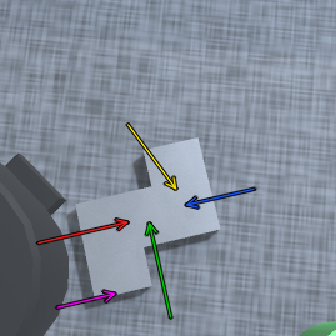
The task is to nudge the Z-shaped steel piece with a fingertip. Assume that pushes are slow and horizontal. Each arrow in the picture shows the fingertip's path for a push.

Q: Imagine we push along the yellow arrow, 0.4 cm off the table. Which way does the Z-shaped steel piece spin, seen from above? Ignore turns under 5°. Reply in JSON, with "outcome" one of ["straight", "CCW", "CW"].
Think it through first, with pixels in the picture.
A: The push goes from (127, 124) to (175, 188).
In the picture, it goes mostly down.
The center of mass is at (148, 217).
The push's line passes right of the center of mass.
Pushing down, right of the center of mass, turns it clockwise.
Answer: {"outcome": "CW"}
